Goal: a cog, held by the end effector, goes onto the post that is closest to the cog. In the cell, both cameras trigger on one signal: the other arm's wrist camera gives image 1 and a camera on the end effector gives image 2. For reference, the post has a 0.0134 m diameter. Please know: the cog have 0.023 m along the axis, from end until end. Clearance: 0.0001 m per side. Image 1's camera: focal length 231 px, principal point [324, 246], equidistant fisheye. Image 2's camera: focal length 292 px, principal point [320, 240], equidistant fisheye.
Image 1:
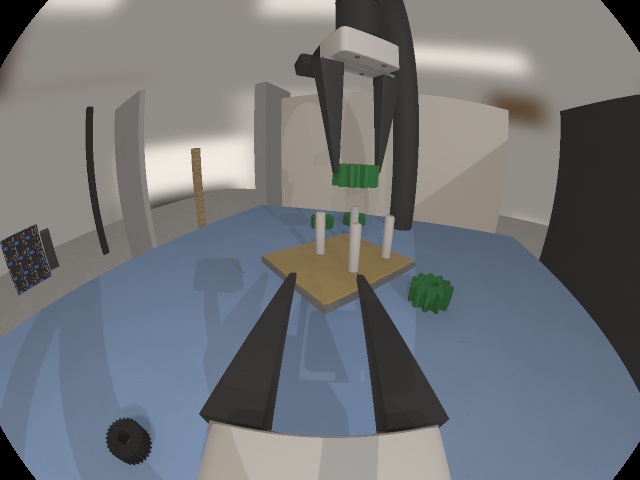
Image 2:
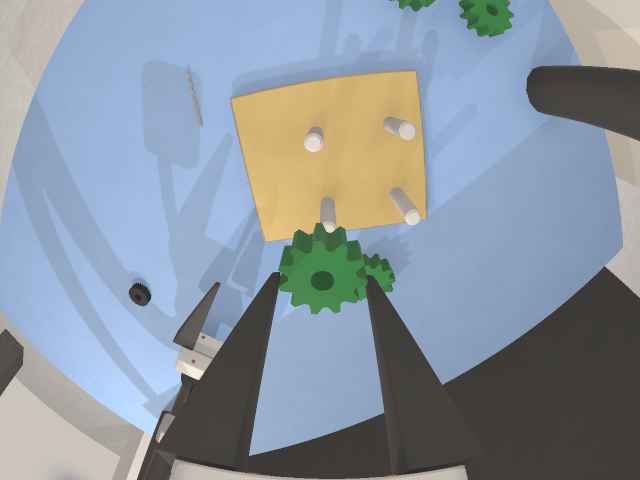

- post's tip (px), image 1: [356, 223]
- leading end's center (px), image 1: [355, 185]
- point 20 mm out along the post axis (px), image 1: [357, 206]
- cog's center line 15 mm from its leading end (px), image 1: [355, 171]
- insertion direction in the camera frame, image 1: [-0.02, 0.93, 0.38]
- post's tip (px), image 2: [328, 230]
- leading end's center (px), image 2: [322, 259]
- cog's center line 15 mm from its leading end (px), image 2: [322, 272]
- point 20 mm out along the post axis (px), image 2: [328, 242]
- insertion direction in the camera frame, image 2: [0.01, -0.45, 0.89]
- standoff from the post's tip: 44 mm
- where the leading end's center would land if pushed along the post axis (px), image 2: [323, 229]
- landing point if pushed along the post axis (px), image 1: [353, 223]
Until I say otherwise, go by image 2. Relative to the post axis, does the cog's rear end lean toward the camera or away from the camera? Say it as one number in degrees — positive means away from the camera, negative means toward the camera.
0
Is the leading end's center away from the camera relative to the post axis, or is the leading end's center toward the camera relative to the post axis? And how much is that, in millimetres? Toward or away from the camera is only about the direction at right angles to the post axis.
0 mm
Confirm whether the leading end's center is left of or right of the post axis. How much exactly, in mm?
left, 4 mm
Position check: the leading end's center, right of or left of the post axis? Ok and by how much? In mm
left, 4 mm
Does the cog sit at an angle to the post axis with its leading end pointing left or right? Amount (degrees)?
0 degrees
